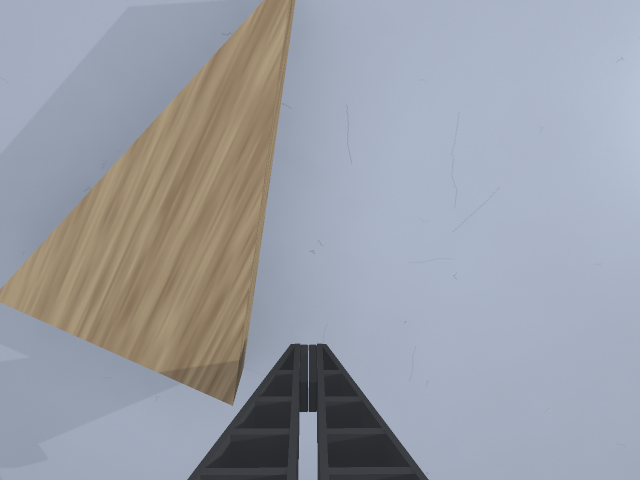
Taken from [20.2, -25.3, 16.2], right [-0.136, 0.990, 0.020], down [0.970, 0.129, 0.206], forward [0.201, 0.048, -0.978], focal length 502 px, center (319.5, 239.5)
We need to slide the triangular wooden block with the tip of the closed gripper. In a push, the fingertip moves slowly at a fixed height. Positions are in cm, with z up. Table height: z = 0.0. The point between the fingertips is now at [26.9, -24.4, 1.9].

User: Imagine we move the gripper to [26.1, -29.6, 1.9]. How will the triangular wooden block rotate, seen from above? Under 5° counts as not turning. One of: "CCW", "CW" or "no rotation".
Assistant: CW

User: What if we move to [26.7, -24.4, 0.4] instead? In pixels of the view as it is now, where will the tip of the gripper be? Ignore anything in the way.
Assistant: [309, 333]
